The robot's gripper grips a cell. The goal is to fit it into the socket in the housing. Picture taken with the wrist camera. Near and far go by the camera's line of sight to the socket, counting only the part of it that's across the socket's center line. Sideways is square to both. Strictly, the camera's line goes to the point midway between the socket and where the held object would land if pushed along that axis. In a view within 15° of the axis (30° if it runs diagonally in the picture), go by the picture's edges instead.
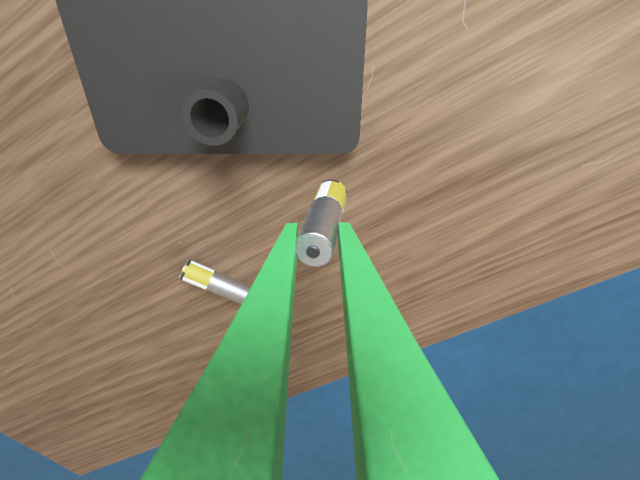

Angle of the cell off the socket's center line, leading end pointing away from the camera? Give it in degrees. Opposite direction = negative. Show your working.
Leading end at [332, 193]
50 mm back along its center line: [313, 250]
If it were straight, that would be at [337, 251]
The difference has a component of 7.3 px farther from the camera
At about 2.43 px/mm, that's 7.3 / 2.43 = 3.0 mm
Its tail end leans asin(3.0 / 50) = 3° that way, so its leading end points closer to the camera
Answer: -3
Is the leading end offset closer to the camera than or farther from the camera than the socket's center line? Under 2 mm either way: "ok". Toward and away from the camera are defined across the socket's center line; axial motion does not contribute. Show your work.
Leading end at [332, 193], socket at [209, 118]
Gap along the axis ≈ 3.0 mm
Pushed straight in, it lands at [331, 190]
Its miss has a component of 28.3 px farther from the camera
Scale that way ≈ 2.11 px/mm
Offset = 28.3 / 2.11 = 13.4 mm
Answer: farther
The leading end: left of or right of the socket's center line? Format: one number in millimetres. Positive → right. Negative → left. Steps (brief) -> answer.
Leading end at [332, 193], socket at [209, 118]
Gap along the axis ≈ 3.0 mm
Pushed straight in, it lands at [331, 190]
Its miss has a component of 137.7 px right
Scale that way ≈ 2.24 px/mm
Offset = 137.7 / 2.24 = 61.5 mm
Answer: +61.5
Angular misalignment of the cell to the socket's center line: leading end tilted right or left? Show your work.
Leading end at [332, 193]
50 mm back along its center line: [313, 250]
If it were straight, that would be at [337, 251]
The difference has a component of 21.7 px left
At about 2.76 px/mm, that's 21.7 / 2.76 = 7.9 mm
Its tail end leans asin(7.9 / 50) = 9° that way, so its leading end points right
Answer: right
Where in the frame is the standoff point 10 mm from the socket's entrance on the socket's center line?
[203, 124]
